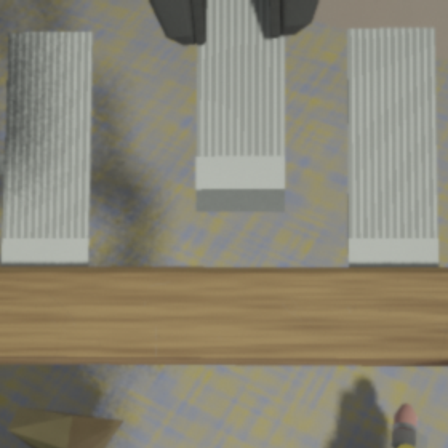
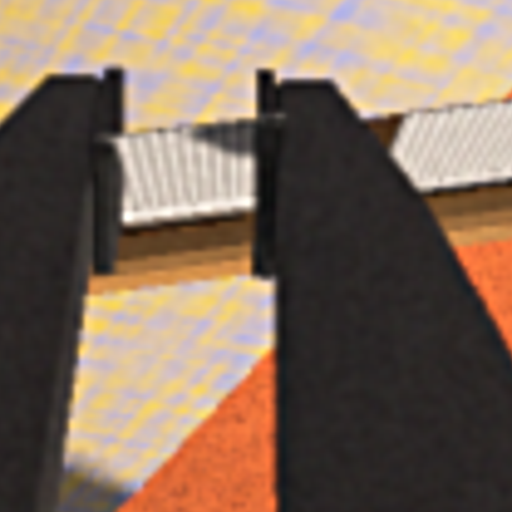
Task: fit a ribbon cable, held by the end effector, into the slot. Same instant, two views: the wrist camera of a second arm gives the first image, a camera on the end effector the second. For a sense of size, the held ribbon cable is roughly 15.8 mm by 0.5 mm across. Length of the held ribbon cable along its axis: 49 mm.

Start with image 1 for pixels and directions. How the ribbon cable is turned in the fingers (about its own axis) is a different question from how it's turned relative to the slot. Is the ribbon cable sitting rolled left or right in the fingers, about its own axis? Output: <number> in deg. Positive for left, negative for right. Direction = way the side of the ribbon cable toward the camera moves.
-8

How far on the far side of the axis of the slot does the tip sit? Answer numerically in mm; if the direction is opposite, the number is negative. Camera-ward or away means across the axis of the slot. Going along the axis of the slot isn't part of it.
-1.3

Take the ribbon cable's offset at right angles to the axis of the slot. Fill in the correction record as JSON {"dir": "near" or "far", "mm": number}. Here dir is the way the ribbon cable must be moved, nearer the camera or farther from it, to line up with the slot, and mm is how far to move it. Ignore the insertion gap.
{"dir": "far", "mm": 1.3}
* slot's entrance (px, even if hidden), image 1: (217, 271)
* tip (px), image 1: (240, 211)
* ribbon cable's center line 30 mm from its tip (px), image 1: (240, 49)
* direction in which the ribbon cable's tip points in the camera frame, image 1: [-0.01, 1.00, -0.07]
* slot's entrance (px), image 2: (164, 221)
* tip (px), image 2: (200, 215)
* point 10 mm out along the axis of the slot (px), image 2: (161, 207)
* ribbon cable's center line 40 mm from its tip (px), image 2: (192, 146)
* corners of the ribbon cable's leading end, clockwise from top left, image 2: (127, 222), (272, 204), (273, 208), (127, 226)
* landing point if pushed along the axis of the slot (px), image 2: (202, 230)
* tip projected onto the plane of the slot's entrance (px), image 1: (240, 269)

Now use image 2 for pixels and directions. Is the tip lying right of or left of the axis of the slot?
right
